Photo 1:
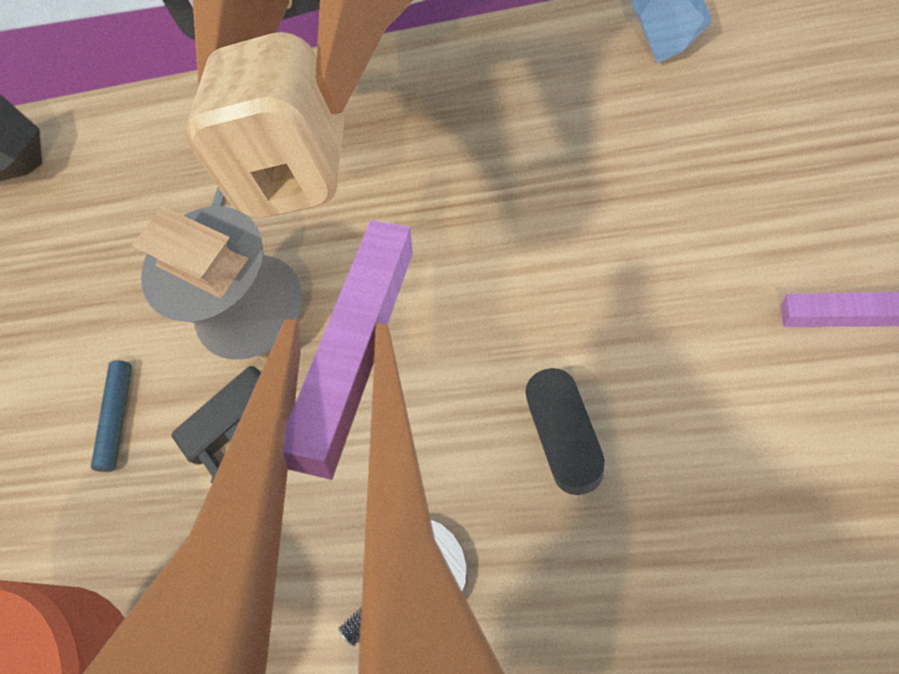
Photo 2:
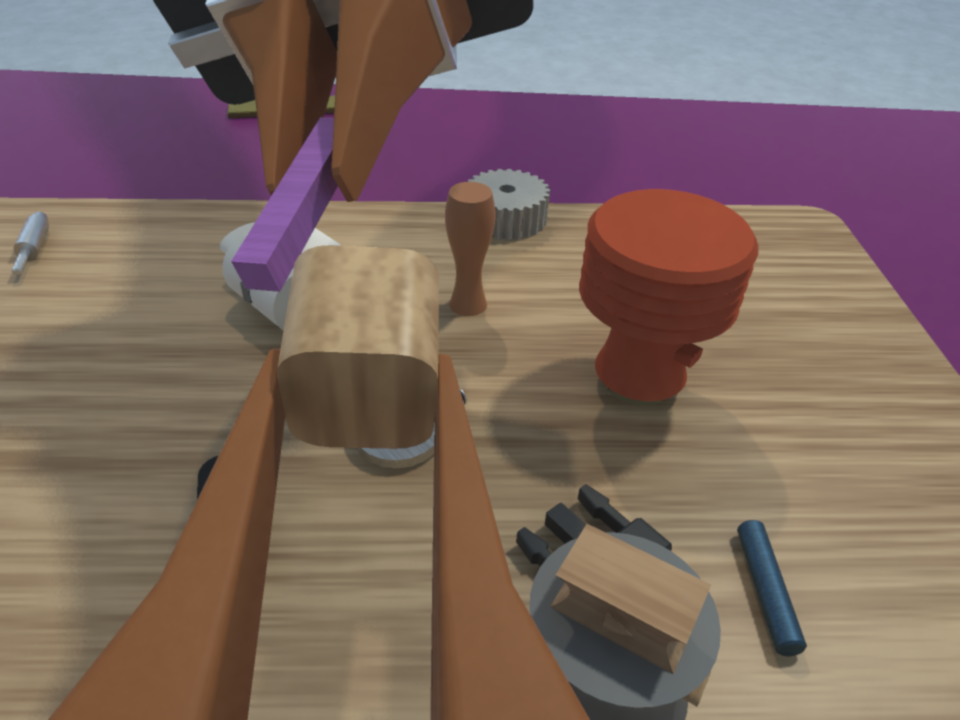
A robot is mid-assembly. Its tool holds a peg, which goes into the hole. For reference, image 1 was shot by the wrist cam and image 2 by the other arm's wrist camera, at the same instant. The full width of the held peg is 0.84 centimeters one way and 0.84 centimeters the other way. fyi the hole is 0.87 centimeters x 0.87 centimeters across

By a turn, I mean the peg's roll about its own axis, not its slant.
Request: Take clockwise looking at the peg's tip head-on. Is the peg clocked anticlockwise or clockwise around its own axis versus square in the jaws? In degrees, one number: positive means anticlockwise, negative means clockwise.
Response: -7.5
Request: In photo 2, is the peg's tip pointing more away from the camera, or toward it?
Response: toward
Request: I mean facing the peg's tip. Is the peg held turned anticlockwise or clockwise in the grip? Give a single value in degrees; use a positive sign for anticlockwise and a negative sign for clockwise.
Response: -7.5
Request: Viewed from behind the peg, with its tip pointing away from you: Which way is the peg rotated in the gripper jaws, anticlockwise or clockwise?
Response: anticlockwise
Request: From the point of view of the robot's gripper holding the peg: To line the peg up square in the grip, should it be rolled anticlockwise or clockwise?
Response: clockwise
